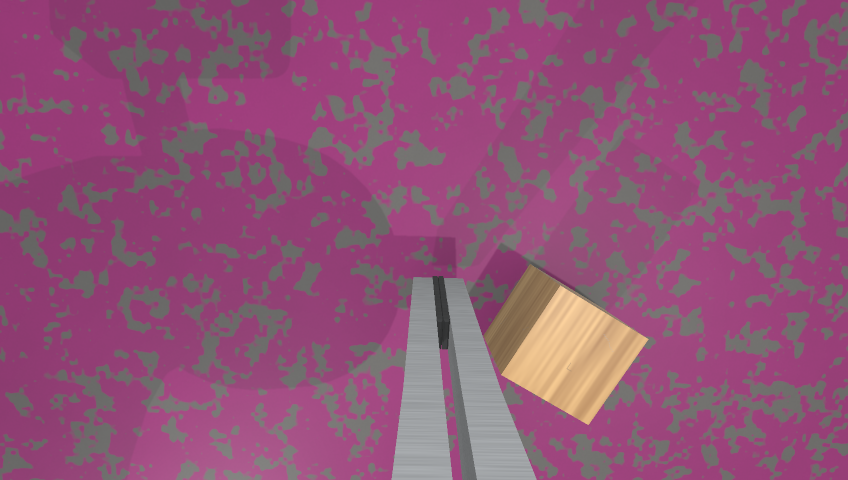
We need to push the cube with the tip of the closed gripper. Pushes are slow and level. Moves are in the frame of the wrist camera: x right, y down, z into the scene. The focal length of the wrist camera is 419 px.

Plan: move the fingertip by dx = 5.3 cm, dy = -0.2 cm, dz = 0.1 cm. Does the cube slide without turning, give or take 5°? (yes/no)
no

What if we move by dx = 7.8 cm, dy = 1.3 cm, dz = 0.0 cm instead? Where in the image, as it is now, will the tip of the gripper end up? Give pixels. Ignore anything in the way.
(649, 323)

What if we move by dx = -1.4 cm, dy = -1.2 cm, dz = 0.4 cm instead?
(399, 255)
